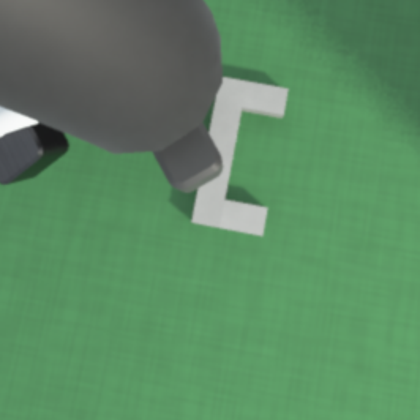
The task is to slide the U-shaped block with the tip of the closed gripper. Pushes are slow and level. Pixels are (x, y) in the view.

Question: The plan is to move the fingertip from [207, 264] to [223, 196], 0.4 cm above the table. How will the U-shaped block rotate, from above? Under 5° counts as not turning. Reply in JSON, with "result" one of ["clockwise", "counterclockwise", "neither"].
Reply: {"result": "neither"}
